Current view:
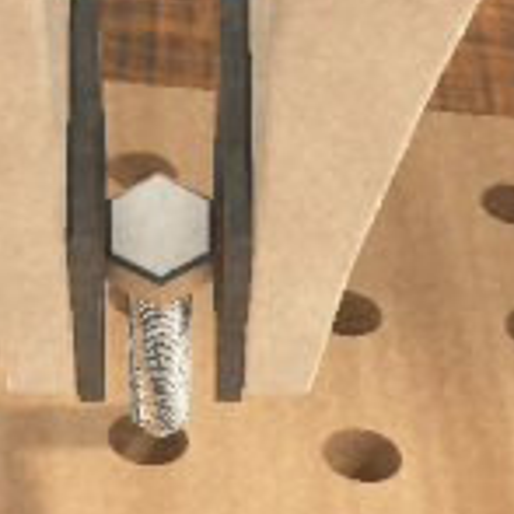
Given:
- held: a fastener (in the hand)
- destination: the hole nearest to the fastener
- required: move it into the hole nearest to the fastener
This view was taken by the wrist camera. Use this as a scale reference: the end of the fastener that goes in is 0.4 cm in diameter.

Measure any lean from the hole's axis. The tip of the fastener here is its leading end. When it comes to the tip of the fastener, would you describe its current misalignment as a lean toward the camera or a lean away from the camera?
Away

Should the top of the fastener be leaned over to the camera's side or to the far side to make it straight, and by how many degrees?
To the far side, 29 degrees.

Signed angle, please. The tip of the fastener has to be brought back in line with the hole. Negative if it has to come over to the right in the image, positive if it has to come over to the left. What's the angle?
3°

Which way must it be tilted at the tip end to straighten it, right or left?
left

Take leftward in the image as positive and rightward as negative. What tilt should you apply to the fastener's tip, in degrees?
3°
